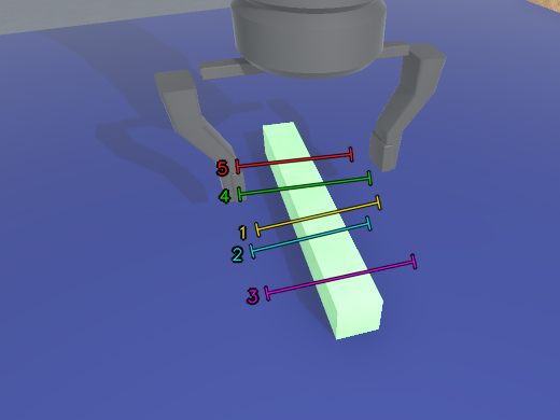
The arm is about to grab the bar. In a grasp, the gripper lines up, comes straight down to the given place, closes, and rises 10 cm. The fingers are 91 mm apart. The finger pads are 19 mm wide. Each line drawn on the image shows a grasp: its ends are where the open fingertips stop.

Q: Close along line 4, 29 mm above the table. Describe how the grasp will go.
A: The fingers miss it, and close on air.
